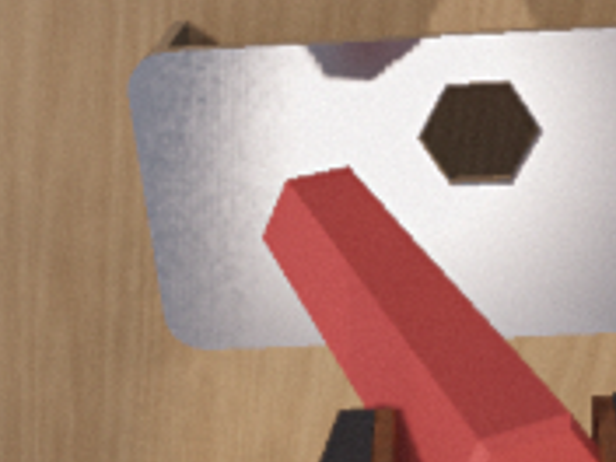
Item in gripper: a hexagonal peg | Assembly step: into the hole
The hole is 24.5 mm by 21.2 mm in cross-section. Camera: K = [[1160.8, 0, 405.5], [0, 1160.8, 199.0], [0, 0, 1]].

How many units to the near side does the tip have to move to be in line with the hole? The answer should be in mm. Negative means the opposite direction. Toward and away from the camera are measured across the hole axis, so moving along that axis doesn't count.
-1.2
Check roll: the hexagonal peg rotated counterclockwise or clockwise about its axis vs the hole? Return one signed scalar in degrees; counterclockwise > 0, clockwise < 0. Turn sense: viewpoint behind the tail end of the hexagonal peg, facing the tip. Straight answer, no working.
1.4
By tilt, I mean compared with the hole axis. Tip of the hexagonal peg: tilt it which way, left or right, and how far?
21.8° to the right
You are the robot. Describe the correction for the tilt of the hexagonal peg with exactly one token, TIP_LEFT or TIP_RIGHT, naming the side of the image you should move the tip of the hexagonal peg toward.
TIP_RIGHT
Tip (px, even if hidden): (321, 220)
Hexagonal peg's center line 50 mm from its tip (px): (436, 373)
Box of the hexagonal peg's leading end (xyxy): [270, 171, 371, 267]
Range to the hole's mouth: 23.5 cm
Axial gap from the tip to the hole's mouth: 47.8 mm
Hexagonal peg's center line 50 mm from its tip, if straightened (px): (286, 386)
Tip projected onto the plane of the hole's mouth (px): (342, 122)
